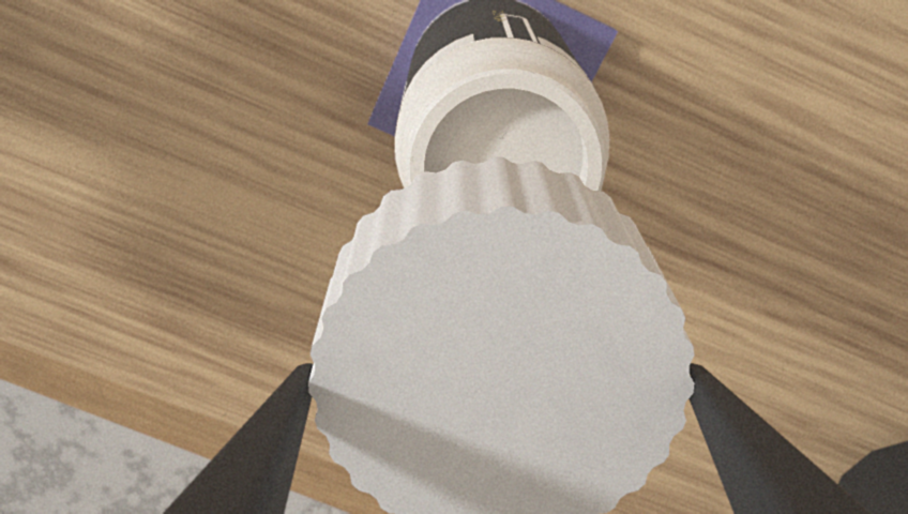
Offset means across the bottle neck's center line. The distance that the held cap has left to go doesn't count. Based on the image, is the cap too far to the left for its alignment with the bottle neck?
Yes
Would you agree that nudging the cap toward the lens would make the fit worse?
No
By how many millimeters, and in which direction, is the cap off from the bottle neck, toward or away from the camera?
1.1 mm away from the camera
